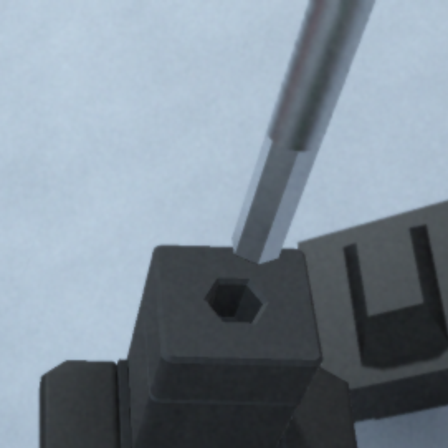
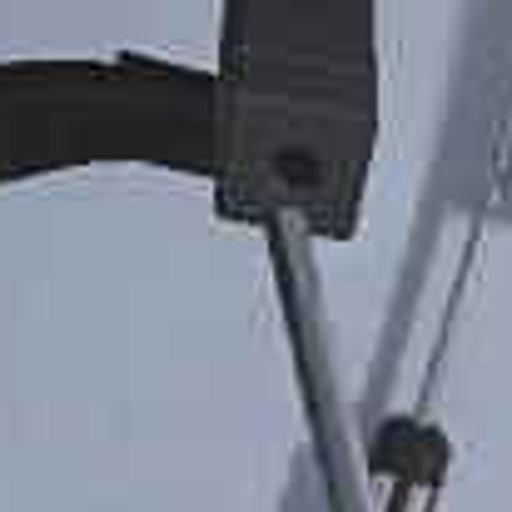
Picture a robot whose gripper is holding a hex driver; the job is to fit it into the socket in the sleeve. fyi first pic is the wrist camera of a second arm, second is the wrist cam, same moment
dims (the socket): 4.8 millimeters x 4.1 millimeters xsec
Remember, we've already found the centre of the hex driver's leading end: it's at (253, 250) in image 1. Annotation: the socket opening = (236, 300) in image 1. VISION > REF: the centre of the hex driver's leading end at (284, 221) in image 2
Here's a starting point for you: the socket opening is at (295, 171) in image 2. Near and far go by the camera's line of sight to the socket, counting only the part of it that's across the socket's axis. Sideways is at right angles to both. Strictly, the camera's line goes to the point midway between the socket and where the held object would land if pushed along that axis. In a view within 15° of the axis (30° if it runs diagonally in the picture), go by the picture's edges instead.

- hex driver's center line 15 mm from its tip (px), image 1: (318, 67)
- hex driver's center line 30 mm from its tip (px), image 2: (349, 500)
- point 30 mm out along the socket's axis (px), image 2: (296, 420)
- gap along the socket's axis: 7 mm
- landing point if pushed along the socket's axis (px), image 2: (284, 164)
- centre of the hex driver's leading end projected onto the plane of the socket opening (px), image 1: (231, 310)
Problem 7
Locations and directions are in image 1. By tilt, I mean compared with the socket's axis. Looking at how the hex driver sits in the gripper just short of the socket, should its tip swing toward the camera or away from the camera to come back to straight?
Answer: Its tip should swing 11° away from the camera.
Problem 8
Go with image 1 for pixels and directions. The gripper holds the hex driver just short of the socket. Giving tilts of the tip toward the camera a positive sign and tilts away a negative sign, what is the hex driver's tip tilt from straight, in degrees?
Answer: +11°
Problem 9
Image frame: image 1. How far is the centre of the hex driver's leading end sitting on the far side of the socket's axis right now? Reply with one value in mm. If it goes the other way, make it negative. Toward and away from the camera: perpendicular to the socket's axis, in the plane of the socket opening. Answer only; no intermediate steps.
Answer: -1
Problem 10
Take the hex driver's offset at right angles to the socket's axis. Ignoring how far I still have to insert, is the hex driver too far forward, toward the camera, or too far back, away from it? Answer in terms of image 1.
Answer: It's too far forward.
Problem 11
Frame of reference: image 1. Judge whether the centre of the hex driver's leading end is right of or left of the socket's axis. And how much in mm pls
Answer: 0 mm
